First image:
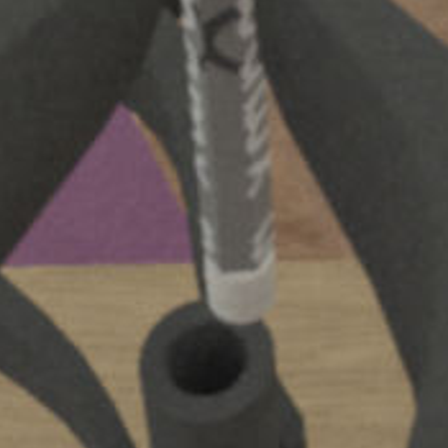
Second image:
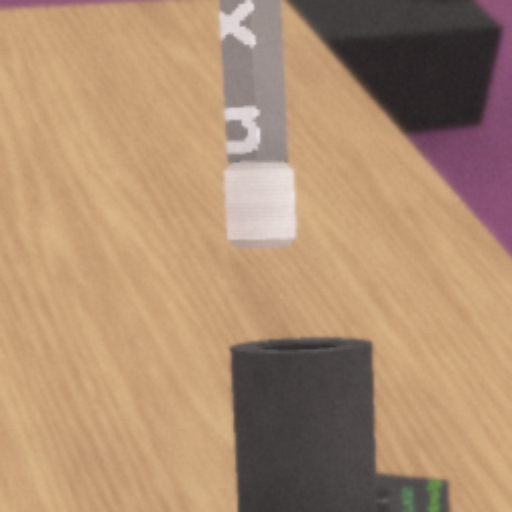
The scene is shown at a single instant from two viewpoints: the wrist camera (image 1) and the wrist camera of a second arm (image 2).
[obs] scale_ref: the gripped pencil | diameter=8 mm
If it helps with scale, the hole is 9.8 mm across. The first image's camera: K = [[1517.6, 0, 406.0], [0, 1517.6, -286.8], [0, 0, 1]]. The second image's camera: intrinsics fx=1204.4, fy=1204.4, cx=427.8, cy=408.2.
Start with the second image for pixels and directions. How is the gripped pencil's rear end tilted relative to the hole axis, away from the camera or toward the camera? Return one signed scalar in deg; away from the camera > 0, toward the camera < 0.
0
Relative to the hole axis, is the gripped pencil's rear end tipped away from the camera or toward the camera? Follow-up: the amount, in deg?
0°
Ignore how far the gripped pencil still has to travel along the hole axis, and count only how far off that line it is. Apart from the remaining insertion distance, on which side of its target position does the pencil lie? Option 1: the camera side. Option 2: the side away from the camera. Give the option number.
2
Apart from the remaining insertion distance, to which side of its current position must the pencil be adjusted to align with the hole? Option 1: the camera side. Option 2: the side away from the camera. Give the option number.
1
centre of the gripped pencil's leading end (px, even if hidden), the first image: (242,298)
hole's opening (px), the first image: (207,357)
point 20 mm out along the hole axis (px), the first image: (196,255)
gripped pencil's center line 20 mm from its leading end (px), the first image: (235,188)
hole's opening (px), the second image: (301,344)
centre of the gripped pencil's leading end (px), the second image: (262,247)
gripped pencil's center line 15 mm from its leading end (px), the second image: (256,117)
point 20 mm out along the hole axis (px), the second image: (294,172)
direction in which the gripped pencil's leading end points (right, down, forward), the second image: [0.03, 0.99, 0.16]
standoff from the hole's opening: 11.5 mm
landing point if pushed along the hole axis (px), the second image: (266,343)
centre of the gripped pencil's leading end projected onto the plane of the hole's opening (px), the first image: (246,355)
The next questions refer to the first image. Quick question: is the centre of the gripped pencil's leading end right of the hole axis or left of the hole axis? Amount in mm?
right, 4.8 mm
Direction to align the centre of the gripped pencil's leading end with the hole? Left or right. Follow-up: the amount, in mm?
left, 4.8 mm
